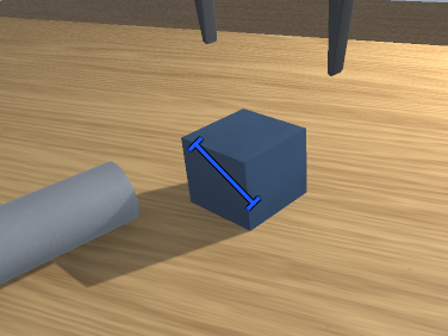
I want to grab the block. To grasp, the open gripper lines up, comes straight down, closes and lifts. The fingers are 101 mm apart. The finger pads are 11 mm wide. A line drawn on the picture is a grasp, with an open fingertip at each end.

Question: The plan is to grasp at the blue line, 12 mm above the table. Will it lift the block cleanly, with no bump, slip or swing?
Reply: No.
